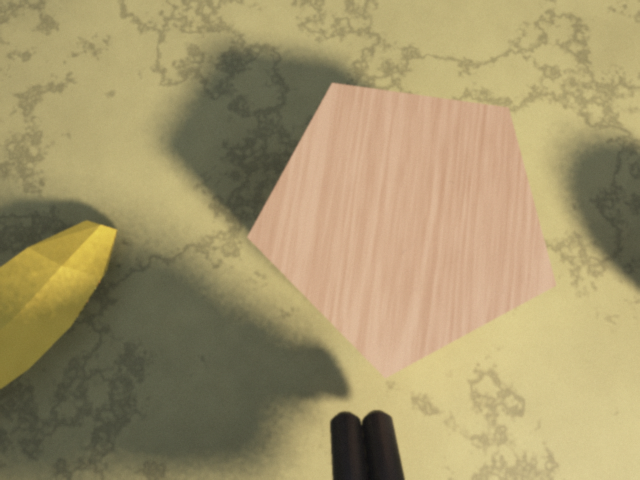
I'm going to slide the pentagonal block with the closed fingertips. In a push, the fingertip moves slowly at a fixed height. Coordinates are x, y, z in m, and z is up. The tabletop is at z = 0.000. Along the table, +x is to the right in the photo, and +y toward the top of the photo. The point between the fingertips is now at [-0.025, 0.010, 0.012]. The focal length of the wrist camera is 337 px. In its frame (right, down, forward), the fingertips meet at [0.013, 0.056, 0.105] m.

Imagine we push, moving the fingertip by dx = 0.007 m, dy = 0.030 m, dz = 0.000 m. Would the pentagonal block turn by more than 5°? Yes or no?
No

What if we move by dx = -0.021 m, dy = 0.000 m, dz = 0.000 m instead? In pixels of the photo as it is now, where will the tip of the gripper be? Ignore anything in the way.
[294, 419]

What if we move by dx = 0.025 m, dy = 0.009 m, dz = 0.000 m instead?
[439, 388]

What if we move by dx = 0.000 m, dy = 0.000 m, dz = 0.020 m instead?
[368, 449]

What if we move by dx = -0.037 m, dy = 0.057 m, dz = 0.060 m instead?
[166, 177]
